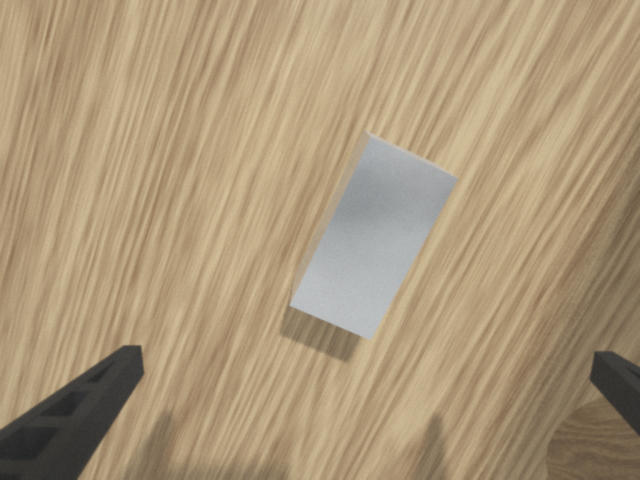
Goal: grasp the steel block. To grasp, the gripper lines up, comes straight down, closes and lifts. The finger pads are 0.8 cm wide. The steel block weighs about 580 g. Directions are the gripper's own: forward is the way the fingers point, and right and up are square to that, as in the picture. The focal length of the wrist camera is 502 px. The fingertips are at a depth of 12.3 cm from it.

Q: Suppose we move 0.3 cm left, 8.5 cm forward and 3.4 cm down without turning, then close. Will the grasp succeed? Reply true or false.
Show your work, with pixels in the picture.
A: Open fingertips: (214, 329) and (472, 332)
Their height above the table: 0.9 cm
Way in: clear.
Between the pads: nothing. They close 0.5 cm to the side of it.
Answer: false

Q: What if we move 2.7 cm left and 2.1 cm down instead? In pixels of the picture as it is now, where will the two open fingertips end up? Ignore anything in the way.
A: (48, 430) and (474, 436)

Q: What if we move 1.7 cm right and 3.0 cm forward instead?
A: (233, 309) and (598, 314)

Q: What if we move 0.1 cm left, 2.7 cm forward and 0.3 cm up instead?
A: (170, 304) and (543, 308)

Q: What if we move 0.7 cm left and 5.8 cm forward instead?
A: (182, 276) and (490, 280)
